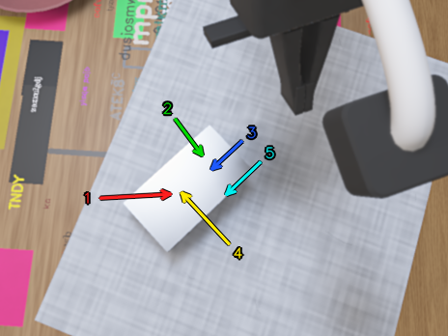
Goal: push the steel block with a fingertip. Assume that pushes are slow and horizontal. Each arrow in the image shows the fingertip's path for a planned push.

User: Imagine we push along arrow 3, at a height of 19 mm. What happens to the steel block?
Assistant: It slides along with almost no turn.
